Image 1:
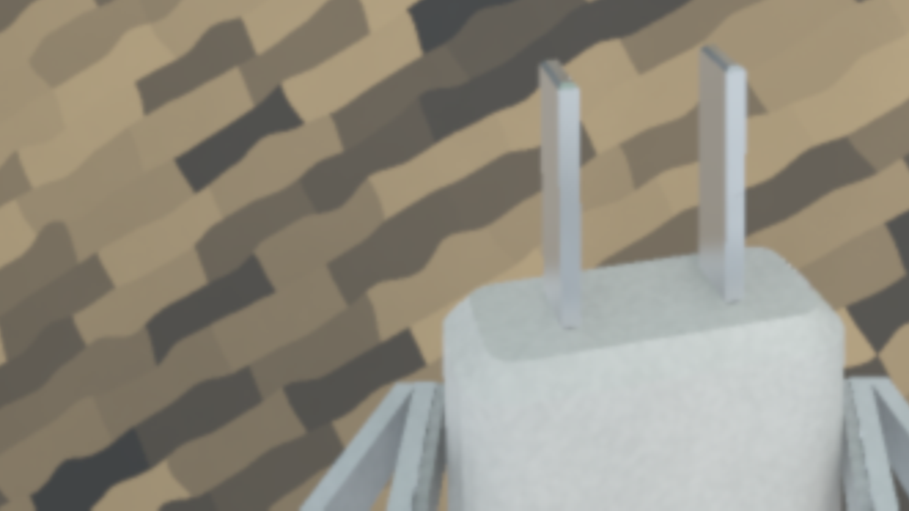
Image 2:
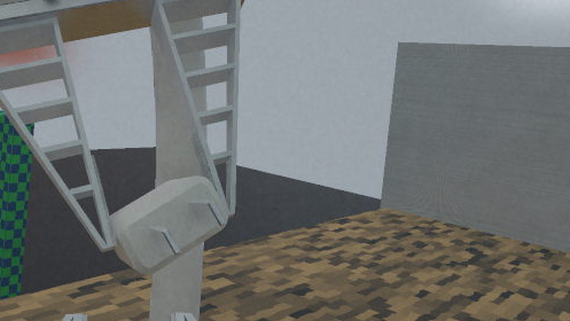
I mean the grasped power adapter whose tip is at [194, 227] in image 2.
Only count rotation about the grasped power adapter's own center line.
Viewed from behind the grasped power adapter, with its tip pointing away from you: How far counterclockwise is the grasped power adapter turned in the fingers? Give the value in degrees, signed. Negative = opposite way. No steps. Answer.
-16
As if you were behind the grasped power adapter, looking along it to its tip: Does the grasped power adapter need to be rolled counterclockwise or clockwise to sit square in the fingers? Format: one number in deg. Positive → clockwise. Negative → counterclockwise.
-16
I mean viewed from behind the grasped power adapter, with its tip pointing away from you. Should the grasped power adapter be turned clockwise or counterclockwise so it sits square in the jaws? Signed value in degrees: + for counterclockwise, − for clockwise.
16
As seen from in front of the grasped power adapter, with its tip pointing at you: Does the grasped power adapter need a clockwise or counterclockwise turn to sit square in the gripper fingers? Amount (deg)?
Clockwise, 16°
